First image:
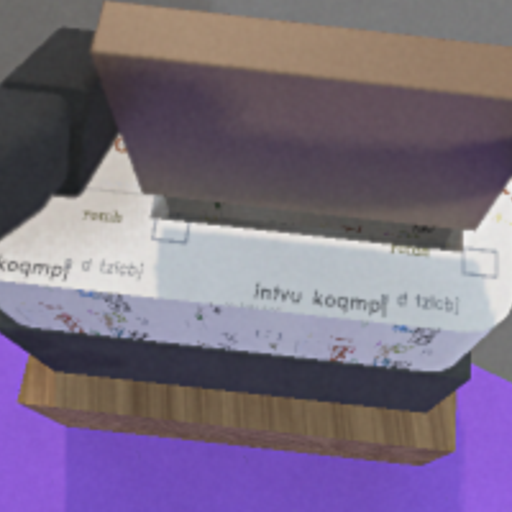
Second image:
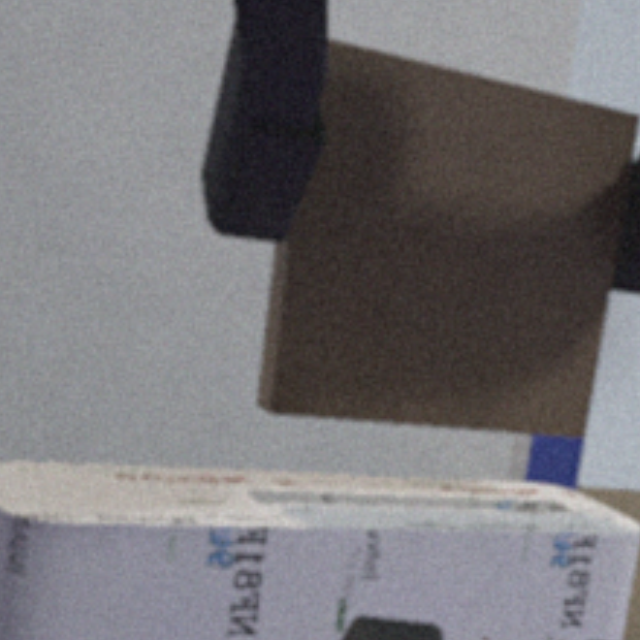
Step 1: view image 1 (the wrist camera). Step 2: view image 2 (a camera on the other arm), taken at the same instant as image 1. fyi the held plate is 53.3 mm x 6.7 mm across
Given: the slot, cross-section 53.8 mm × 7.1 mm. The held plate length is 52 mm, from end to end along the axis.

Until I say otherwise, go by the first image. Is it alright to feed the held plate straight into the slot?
Yes. It's lined up and straight, so push it straight in.
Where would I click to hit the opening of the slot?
(308, 214)
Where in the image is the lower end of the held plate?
(311, 192)
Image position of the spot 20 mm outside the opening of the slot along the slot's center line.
(312, 177)
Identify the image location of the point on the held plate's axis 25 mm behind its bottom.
(318, 136)
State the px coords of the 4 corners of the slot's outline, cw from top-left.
(157, 177), (464, 211), (463, 252), (149, 218)
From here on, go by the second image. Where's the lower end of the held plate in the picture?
(429, 423)
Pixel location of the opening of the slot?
(419, 501)
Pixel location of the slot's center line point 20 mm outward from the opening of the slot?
(436, 376)
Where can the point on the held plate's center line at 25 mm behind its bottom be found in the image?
(453, 261)
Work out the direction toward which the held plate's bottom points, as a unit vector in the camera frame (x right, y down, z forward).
[-0.16, 0.97, 0.20]
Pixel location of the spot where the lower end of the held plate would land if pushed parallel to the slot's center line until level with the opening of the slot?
(418, 501)
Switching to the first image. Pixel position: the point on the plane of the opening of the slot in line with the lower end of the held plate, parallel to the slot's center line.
(308, 214)
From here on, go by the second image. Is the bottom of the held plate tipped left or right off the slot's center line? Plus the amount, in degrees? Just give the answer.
left, 0.2°
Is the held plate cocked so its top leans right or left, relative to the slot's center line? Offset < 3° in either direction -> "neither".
neither
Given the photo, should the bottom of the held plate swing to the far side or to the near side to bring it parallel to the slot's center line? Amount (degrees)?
far side, 0.5°
